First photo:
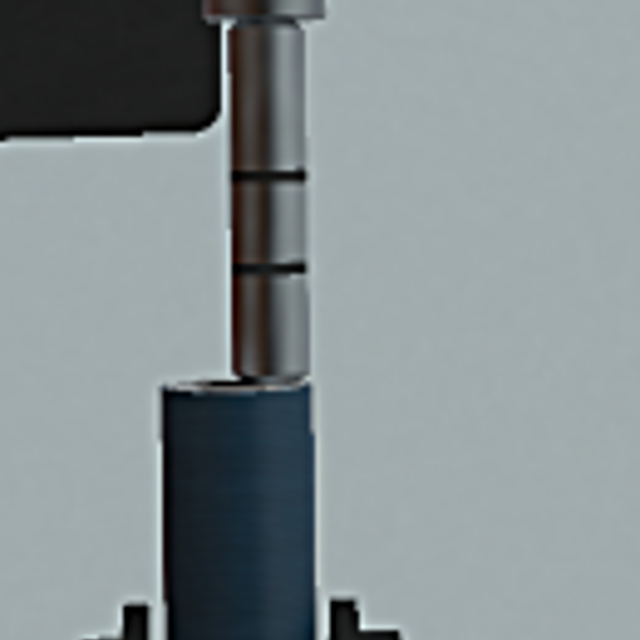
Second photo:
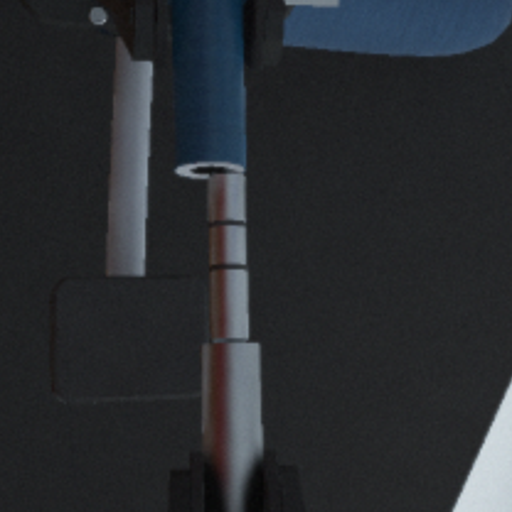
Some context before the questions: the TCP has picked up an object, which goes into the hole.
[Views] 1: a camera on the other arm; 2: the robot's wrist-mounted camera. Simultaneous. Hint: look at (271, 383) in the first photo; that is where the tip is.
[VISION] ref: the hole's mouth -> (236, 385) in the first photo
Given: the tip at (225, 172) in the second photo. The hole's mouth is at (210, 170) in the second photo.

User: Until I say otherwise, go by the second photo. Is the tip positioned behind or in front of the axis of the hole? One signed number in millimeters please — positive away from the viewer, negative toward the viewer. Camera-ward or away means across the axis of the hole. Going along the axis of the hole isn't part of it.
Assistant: 1.0
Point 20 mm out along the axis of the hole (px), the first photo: (233, 142)
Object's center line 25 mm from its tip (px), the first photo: (266, 79)
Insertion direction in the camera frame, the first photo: [0.02, 1.00, -0.01]
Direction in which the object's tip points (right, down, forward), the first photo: [0.02, 1.00, -0.01]
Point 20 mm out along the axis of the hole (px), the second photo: (212, 285)
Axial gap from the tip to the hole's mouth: 0.2 mm
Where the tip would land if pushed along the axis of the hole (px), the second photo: (225, 171)
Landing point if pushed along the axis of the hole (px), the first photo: (271, 385)

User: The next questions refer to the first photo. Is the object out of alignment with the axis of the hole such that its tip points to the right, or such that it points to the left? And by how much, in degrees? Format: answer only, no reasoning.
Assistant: 0.0°
